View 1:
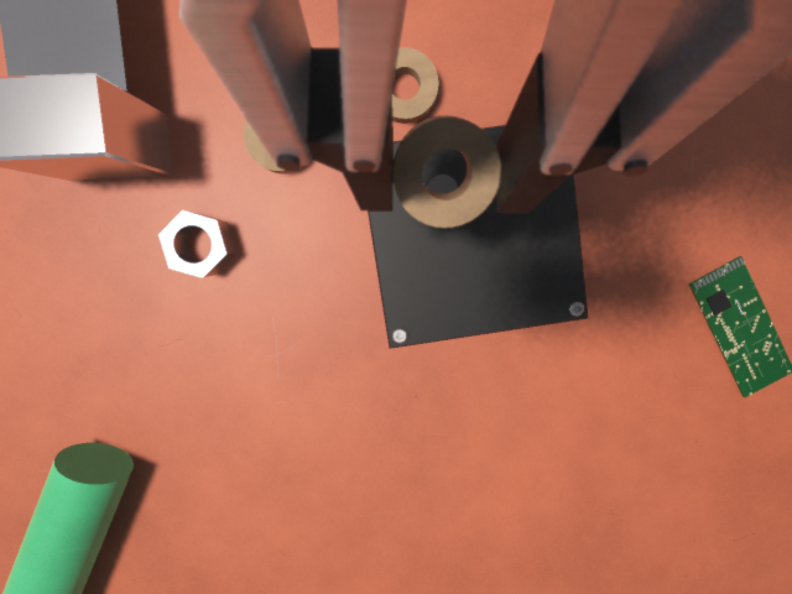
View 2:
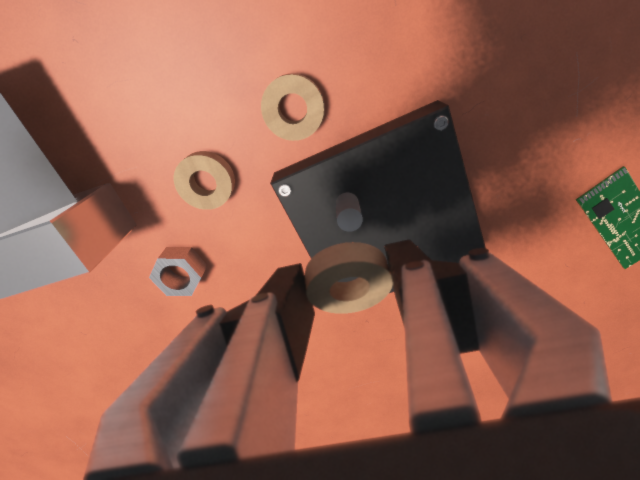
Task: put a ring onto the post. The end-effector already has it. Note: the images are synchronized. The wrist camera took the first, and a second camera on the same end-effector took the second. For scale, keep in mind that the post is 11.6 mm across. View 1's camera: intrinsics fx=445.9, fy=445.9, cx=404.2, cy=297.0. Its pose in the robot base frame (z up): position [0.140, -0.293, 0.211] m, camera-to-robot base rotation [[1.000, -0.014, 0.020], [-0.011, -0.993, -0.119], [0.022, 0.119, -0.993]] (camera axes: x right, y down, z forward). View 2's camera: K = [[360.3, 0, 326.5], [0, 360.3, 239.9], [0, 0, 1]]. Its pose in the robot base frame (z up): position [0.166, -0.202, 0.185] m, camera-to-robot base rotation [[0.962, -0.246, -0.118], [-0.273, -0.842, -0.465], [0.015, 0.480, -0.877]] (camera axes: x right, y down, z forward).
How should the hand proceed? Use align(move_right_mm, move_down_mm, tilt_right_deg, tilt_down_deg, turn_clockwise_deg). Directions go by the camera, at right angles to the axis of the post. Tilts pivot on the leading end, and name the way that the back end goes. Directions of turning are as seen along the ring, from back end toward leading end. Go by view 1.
align(4.1, 0.9, -1, -18, 0)
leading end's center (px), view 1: (443, 169)
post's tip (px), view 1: (442, 190)
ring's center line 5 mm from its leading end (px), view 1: (445, 172)
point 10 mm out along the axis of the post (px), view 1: (445, 186)
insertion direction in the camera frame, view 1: [-0.02, -0.12, 0.99]
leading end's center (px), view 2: (346, 270)
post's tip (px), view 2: (349, 220)
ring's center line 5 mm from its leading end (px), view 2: (348, 281)
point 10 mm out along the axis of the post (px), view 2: (351, 230)
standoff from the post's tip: 40.6 mm
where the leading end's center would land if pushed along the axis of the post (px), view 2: (340, 220)
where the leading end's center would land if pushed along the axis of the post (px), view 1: (431, 187)
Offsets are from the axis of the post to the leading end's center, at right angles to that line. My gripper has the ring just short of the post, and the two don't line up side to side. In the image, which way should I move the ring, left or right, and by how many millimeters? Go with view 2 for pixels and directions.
Right, 4.1 mm
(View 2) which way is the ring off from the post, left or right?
left
